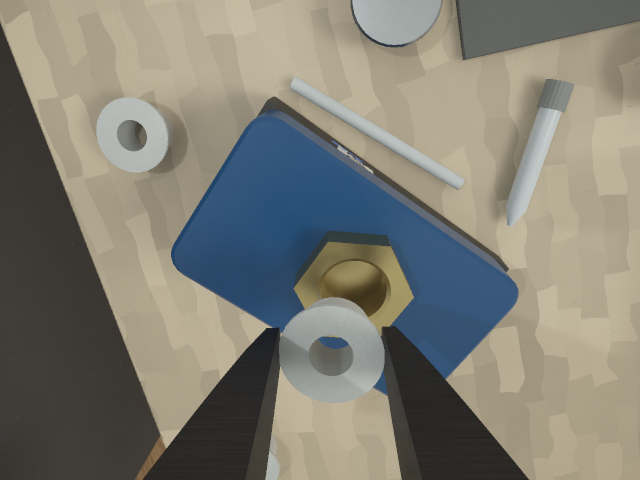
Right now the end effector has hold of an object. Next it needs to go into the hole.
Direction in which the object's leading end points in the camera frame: [0.10, -0.26, 0.96]
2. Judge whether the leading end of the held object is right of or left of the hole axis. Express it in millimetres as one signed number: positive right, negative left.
-8.6
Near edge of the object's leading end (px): (332, 297)
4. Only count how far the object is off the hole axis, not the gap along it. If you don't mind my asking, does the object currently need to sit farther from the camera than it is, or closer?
closer
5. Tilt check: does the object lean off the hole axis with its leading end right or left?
Right
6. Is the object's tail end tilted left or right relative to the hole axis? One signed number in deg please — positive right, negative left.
-5
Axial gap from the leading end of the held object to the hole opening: 23.8 mm
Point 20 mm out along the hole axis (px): (356, 316)
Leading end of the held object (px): (335, 330)
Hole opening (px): (353, 292)
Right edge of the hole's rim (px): (387, 290)
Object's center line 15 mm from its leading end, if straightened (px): (335, 352)
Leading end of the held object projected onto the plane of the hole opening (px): (334, 301)
